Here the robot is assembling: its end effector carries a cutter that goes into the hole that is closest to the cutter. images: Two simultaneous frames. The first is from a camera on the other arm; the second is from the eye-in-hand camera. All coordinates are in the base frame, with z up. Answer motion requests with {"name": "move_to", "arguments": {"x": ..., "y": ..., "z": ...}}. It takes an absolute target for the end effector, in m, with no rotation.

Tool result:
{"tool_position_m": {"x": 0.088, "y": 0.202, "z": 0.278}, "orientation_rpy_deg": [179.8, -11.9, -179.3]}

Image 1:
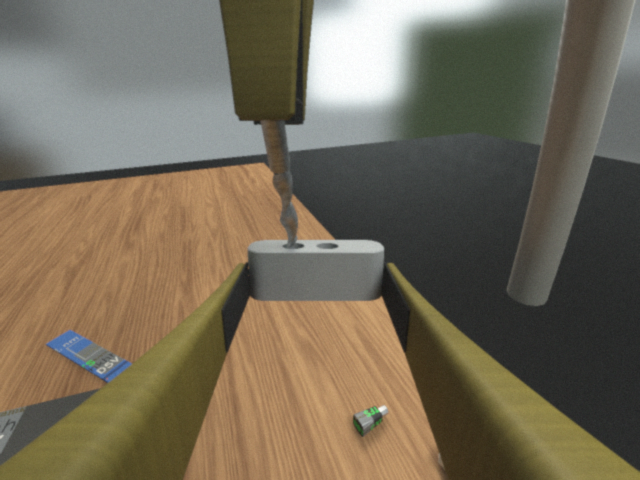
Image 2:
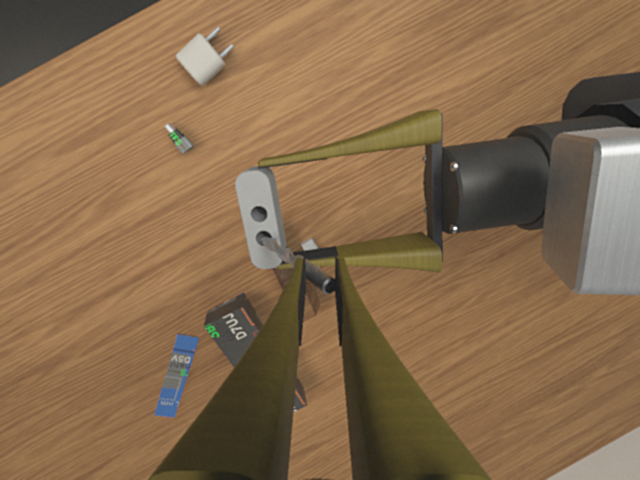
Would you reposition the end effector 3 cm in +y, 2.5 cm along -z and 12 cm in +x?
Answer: {"name": "move_to", "arguments": {"x": 0.208, "y": 0.232, "z": 0.253}}
